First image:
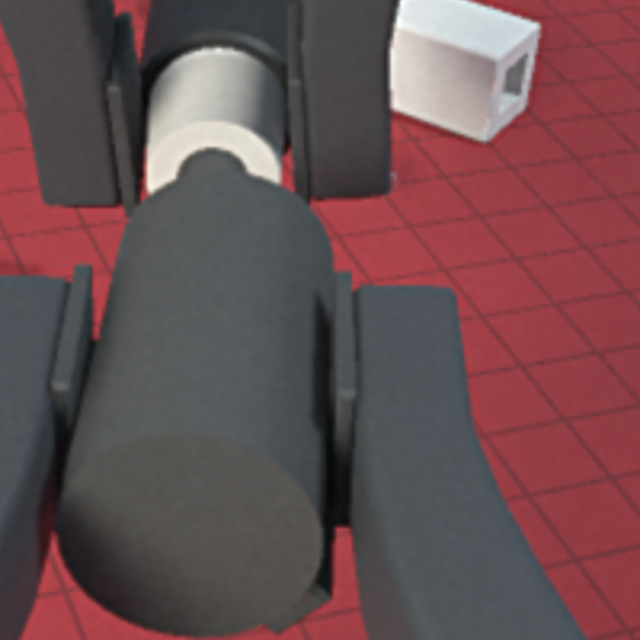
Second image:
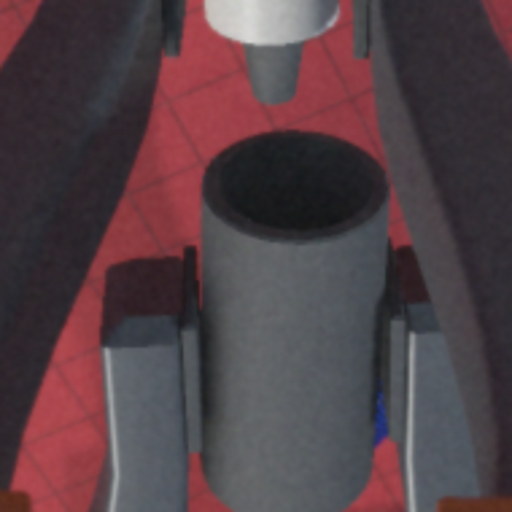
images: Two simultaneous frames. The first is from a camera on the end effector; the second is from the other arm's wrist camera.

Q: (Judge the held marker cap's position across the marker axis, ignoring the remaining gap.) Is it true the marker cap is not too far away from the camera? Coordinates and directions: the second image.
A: Yes
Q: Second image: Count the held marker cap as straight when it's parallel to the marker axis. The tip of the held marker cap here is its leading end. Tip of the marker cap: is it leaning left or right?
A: Right.
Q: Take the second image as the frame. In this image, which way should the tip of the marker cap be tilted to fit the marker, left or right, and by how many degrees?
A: Left, 2 degrees
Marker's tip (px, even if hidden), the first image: [208, 230]
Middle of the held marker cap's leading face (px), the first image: [226, 262]
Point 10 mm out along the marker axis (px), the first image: [203, 293]
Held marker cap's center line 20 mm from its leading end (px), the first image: [206, 408]
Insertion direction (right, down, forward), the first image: [0.04, -0.53, 0.85]
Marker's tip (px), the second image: [274, 92]
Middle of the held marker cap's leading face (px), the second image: [296, 181]
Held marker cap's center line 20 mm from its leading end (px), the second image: [290, 346]
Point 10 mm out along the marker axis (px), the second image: [276, 180]
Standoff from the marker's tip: 8.6 mm
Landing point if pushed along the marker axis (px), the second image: [294, 105]
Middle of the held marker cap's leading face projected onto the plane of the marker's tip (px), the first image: [229, 208]
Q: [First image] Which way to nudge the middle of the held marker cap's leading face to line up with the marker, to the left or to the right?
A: Left
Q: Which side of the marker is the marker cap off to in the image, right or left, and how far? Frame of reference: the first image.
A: Right, 1.7 mm
